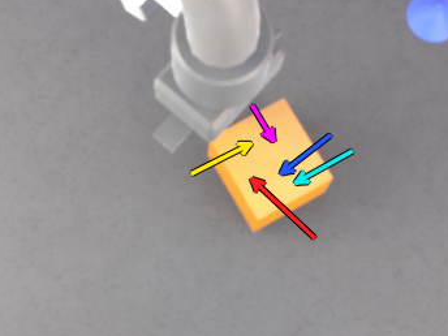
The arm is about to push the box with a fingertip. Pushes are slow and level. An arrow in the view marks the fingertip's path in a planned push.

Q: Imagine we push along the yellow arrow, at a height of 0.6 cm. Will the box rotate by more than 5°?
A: Yes
